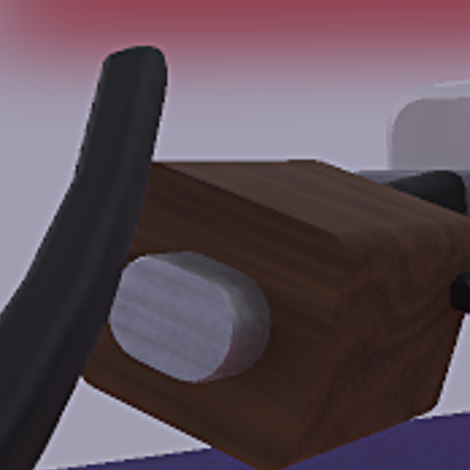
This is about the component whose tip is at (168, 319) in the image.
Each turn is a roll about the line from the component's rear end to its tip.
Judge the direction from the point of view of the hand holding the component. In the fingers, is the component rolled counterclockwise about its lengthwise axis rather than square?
yes

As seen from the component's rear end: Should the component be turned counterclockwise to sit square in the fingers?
no

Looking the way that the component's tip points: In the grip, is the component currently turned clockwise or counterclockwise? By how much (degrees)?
counterclockwise, 18.7 degrees

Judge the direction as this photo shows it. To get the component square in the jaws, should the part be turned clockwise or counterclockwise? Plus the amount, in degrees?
counterclockwise, 18.7 degrees
